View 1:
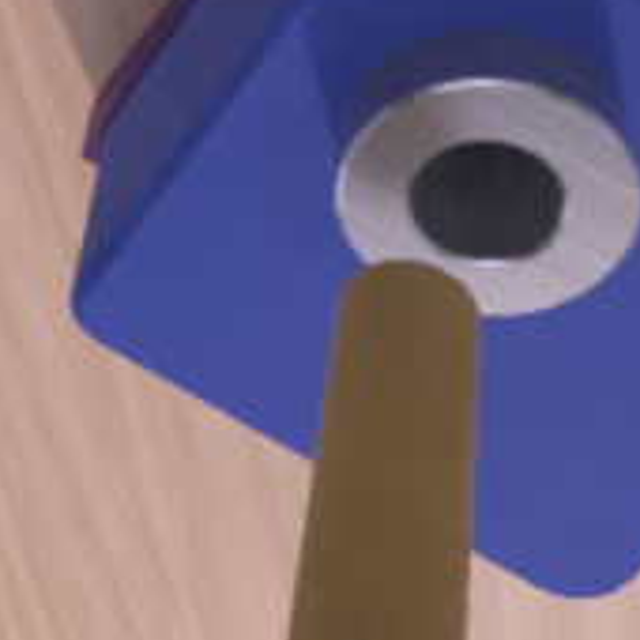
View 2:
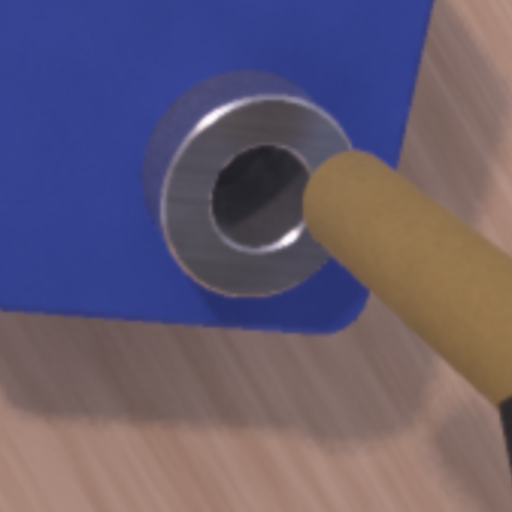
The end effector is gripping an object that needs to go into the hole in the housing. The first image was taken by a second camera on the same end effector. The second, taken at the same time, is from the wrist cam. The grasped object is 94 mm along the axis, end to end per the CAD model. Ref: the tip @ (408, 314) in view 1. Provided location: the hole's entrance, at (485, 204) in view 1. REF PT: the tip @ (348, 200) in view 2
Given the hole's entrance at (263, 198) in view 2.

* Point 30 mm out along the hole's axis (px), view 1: (516, 471)
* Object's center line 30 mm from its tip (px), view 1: (378, 619)
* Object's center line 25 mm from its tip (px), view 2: (491, 319)
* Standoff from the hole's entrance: 11 mm
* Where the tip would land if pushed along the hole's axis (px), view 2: (306, 154)
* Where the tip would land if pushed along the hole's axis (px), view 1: (404, 225)
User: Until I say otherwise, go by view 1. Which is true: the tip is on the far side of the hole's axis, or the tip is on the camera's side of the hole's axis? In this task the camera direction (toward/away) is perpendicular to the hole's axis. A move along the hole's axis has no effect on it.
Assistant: Far side
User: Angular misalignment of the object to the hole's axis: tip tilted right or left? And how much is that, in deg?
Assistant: Right, 5 degrees
